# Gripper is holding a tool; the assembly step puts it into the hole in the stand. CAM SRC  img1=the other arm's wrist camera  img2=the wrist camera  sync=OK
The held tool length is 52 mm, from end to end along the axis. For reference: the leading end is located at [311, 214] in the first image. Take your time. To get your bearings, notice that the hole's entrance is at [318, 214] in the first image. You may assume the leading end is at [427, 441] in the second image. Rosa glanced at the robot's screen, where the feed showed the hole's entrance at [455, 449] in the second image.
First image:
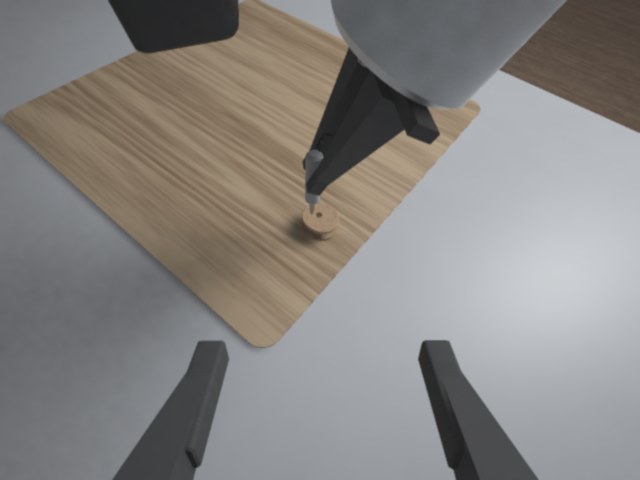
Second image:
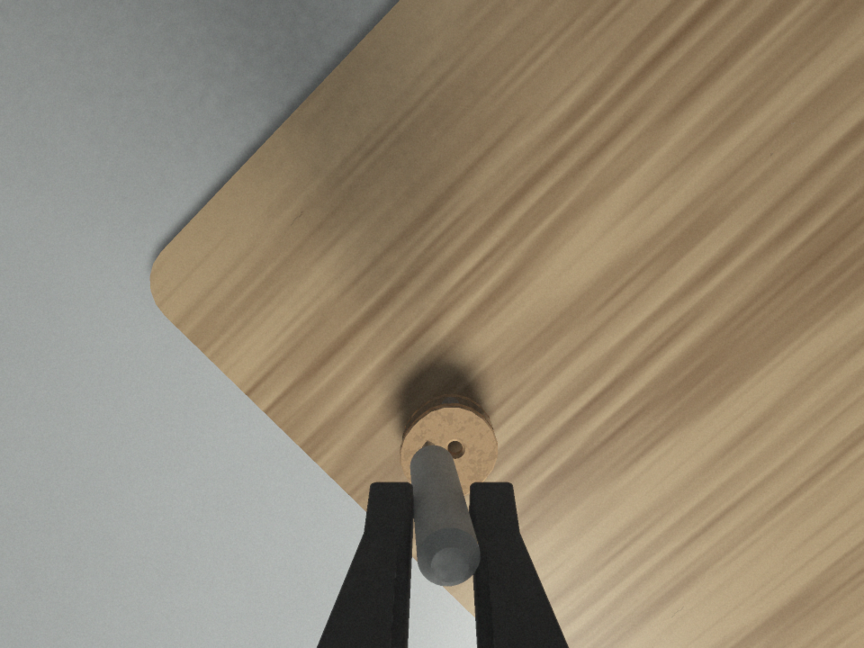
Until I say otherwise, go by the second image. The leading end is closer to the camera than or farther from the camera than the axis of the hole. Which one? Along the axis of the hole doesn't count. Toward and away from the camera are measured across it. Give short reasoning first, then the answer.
The second image: leading end at [427, 441], hole at [455, 449]
The first image: leading end at [311, 214], hole at [318, 214]
Let g be the gap along the axis, d the offset away from the second image's camera, and s the offset to the right in the second image
s ≈ -7.1 mm
In the second image it looks -2.3 mm out along the axis: 0.36 g + 0.93 d + 0.06 s = -2.3
In the first image it looks -0.3 mm out along the axis: 0.59 g + 0.17 d + 0.79 s = -0.3
Solving: g = 10.8 mm, d = -6.2 mm
Final answer: closer
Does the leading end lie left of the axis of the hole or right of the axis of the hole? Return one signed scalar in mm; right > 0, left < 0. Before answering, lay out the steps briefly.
Leading end at [427, 441], hole at [455, 449]
Gap along the axis ≈ 10.6 mm
Pushed straight in, it lands at [428, 427]
Its miss has a component of 26.2 px left
Scale that way ≈ 3.71 px/mm
Offset = 26.2 / 3.71 = 7.1 mm
Final answer: -7.1
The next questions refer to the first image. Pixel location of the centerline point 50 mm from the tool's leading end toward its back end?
[314, 155]
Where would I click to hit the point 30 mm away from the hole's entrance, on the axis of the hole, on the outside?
[320, 187]
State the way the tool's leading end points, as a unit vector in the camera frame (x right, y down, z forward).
[-0.04, 0.59, 0.80]
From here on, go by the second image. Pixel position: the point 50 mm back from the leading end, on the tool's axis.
[449, 558]
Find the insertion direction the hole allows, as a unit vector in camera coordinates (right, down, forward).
[0.02, -0.15, 0.99]
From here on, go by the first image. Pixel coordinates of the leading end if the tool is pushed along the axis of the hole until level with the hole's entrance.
[311, 223]
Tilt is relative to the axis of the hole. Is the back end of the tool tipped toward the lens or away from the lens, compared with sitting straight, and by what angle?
Away from the lens, 5°
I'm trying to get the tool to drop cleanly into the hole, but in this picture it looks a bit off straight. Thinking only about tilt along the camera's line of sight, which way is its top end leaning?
Away from the camera
